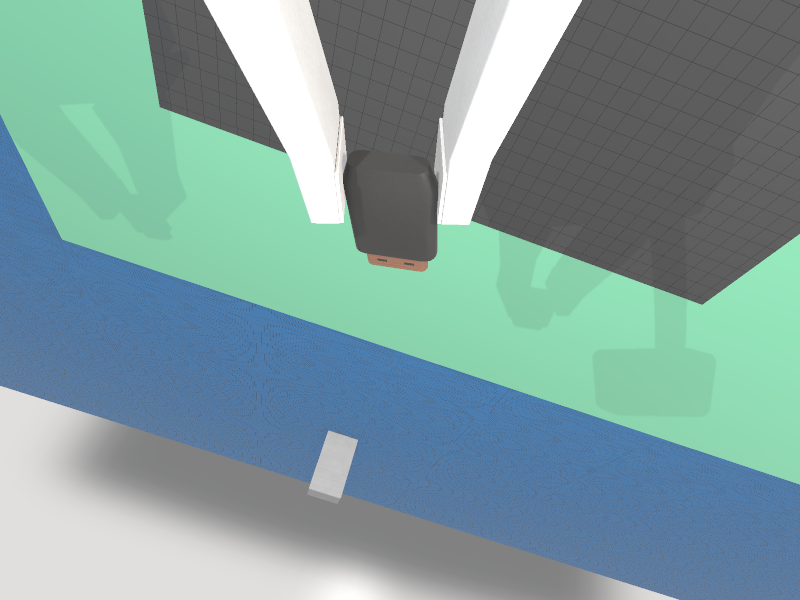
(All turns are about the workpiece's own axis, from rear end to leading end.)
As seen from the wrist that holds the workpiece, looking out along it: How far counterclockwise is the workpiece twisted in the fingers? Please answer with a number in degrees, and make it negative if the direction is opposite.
-13
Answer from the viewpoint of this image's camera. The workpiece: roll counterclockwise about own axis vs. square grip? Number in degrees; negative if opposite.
-13
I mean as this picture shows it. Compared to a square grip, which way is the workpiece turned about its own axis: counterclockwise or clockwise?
Clockwise
